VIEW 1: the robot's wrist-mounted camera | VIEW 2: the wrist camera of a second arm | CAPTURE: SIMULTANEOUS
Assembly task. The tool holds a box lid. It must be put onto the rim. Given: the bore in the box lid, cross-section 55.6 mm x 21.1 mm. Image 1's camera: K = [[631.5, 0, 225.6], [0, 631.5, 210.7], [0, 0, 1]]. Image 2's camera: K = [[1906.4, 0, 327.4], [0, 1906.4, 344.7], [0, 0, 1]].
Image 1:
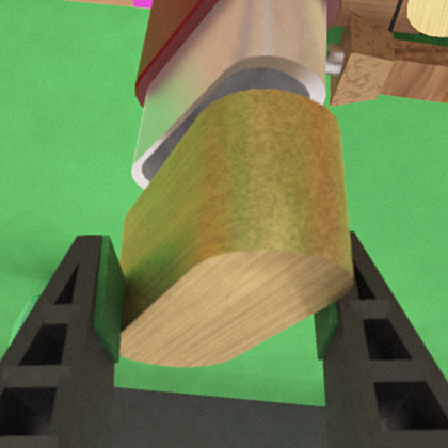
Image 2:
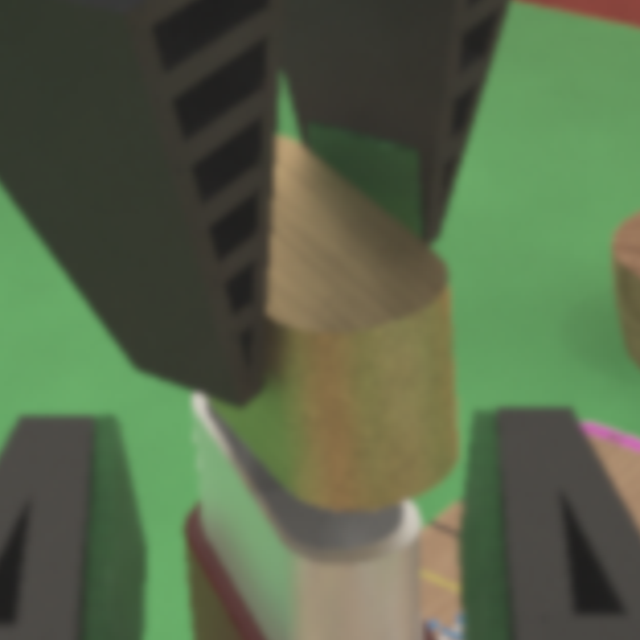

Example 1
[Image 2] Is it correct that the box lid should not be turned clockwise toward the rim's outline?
No

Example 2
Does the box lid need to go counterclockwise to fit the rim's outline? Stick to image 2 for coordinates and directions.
No

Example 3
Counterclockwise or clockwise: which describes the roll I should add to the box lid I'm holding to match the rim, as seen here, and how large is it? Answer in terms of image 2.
Clockwise, 6°.

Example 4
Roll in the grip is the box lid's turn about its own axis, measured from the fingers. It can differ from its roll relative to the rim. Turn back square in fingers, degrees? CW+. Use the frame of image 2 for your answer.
-27°

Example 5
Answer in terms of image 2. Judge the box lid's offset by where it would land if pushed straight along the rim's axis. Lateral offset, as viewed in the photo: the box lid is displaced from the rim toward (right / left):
Right

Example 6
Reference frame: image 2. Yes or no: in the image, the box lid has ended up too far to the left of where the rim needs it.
No

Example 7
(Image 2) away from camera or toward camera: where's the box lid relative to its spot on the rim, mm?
toward camera, 2.4 mm

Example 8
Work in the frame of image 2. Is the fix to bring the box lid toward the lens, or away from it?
Away from the lens, 2.4 mm.

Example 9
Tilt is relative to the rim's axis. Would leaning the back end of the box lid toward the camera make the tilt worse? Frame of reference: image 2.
Yes

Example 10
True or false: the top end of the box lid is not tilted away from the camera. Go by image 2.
True

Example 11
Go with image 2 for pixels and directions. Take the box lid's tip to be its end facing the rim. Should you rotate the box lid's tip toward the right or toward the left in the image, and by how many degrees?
Toward the left, 3°

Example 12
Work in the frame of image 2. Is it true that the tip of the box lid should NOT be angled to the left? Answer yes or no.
no
